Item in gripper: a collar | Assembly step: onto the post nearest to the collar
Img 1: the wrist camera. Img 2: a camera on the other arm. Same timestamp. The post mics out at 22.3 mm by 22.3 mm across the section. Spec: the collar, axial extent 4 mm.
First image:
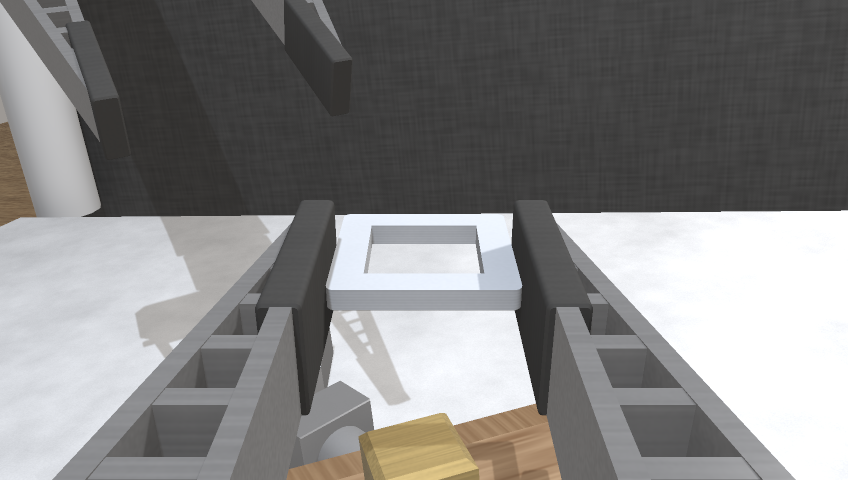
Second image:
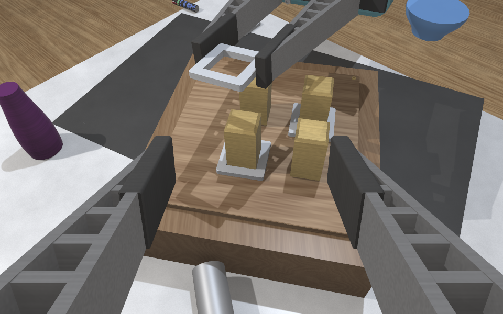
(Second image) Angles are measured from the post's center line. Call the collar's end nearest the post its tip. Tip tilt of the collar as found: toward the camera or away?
As found, the tip is tilted 6° toward the camera.
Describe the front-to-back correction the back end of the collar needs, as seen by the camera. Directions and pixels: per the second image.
Leaning toward the camera
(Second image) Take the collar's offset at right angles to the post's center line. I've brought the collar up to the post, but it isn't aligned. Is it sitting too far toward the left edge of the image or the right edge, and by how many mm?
The left edge, 6 mm
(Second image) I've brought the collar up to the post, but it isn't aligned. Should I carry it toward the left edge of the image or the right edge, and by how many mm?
The right edge, 6 mm
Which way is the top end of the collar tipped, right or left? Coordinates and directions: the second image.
It's tipped left.
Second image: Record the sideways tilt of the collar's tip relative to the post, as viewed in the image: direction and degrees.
Right, 3°
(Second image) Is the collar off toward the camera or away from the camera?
away from the camera
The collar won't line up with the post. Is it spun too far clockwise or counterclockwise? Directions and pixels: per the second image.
It's spun 17° too far clockwise.
